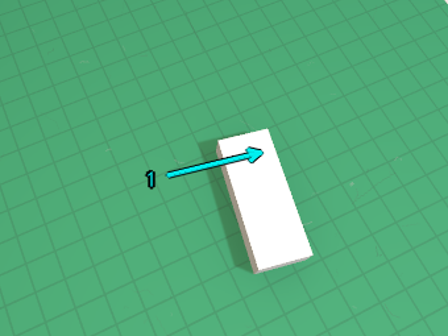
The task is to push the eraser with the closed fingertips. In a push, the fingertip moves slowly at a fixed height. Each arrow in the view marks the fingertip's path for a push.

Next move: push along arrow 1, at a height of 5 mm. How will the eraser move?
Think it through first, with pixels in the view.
The push goes from [168, 175] to [260, 152].
In the view, it goes mostly right.
The center of mass is at [261, 199].
The push's line passes above the center of mass.
Pushing right, above the center of mass, turns it clockwise.
Answer: It slides, and turns clockwise by about 40° (seen from above).
